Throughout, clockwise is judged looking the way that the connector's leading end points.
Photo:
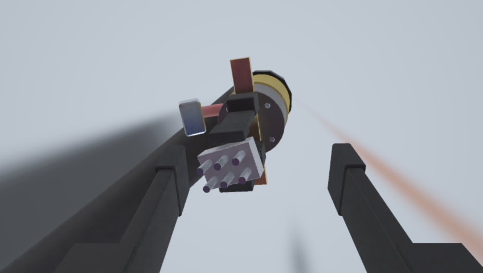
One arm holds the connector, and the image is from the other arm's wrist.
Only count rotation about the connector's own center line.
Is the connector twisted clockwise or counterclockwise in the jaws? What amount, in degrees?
12° clockwise

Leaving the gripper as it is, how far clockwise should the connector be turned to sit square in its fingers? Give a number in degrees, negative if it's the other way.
-12
